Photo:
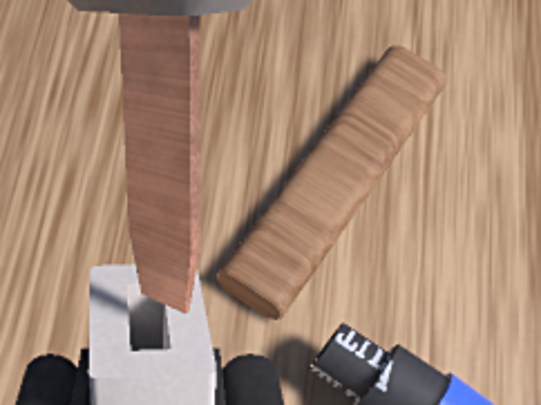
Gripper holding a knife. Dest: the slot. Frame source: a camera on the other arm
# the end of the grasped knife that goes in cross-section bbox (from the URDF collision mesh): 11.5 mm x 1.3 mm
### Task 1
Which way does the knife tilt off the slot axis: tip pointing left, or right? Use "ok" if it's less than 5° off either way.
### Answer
ok

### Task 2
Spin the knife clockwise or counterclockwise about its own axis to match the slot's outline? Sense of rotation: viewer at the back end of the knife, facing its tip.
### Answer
clockwise

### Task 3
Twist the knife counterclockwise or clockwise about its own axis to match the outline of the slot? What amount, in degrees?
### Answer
clockwise, 36°

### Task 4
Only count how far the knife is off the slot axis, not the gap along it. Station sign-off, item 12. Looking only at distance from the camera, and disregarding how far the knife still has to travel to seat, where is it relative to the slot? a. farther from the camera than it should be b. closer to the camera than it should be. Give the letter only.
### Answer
b

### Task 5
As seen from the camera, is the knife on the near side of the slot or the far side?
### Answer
near

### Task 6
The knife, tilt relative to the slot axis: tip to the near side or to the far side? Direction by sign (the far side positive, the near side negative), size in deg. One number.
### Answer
-10

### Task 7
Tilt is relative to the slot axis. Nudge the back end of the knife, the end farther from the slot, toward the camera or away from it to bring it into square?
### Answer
Toward the camera

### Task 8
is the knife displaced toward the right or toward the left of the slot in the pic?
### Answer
toward the right

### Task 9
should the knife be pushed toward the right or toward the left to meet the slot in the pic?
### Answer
toward the left

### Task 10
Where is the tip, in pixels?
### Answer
[164, 302]

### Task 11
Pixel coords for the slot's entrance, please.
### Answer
[147, 314]

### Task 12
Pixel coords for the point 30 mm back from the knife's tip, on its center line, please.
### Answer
[157, 39]

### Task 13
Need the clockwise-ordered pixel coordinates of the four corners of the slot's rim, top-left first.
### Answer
[126, 283], [162, 282], [171, 349], [130, 351]

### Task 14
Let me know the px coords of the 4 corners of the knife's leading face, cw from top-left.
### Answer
[141, 293], [145, 292], [189, 312], [184, 313]

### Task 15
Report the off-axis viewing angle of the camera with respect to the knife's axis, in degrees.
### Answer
66°

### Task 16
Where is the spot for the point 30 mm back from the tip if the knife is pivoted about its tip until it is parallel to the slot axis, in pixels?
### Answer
[165, 49]

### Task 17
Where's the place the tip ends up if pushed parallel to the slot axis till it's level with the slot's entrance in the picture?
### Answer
[164, 323]

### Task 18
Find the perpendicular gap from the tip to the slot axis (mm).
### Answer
2.8 mm
